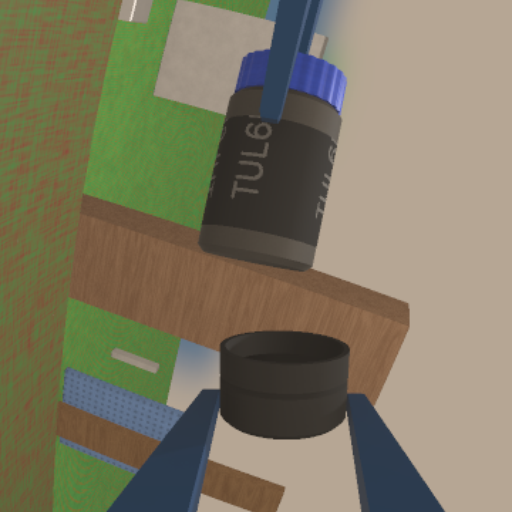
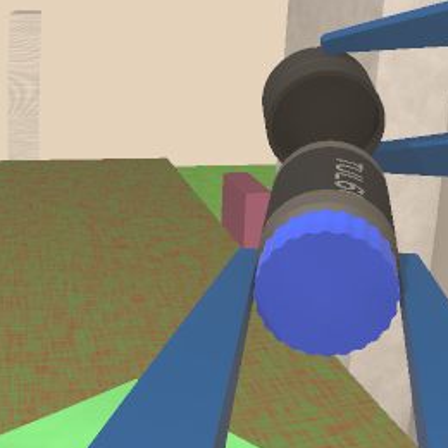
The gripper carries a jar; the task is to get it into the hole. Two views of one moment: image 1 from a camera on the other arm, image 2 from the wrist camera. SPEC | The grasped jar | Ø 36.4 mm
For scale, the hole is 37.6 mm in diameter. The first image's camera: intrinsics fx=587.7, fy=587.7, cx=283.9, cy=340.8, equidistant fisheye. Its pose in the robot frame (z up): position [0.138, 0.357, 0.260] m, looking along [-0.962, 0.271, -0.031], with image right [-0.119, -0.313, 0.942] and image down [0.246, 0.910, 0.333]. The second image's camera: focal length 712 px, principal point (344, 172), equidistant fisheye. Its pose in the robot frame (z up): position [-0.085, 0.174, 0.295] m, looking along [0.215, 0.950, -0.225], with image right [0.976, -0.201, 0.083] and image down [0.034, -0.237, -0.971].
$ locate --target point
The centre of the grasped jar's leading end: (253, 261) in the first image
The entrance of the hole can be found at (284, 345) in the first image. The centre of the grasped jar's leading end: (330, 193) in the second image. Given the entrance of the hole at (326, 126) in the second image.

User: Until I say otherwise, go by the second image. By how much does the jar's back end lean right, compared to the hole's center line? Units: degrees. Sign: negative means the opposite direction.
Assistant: -7
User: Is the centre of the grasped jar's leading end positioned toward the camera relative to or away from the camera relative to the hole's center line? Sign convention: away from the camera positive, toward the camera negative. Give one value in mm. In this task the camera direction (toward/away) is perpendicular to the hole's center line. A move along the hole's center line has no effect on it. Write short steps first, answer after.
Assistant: The second image: leading end at (330, 193), hole at (326, 126)
The first image: leading end at (253, 261), hole at (284, 345)
Let g be the gap along the axis, d the offset away from the second image's camera, and s the offset to the right in the second image
s ≈ -5.3 mm
In the second image it looks 20.5 mm out along the axis: 0.47 g + 0.88 d + 0.02 s = 20.5
In the first image it looks 25.9 mm out along the axis: 0.97 g - 0.07 d - 0.25 s = 25.9
Solving: g = 26.0 mm, d = 9.5 mm
Final answer: 9.5
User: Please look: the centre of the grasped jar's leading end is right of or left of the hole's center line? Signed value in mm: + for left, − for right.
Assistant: 5.3
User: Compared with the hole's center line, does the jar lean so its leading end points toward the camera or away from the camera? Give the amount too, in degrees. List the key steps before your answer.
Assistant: Leading end at (330, 193)
50 mm back along its center line: (327, 269)
If it were straight, that would be at (359, 295)
The difference has a component of 30.8 px toward the camera
At about 2.96 px/mm, that's 30.8 / 2.96 = 10.4 mm
Its back end leans asin(10.4 / 50) = 12° that way, so its leading end points away from the camera
Final answer: 12° away
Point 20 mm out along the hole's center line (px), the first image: (286, 283)
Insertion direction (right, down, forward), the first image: [-0.03, 0.97, 0.25]
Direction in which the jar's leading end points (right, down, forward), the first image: [-0.20, 0.98, 0.08]
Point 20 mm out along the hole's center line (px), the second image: (335, 154)
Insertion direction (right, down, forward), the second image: [-0.17, -0.51, 0.85]
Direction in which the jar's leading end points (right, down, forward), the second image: [-0.01, -0.36, 0.93]
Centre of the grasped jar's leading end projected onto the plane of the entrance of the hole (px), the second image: (318, 153)
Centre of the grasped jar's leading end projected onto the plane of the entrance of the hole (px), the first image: (252, 342)
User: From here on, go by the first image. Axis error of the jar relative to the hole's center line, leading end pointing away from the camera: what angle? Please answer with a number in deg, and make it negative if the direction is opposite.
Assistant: -9
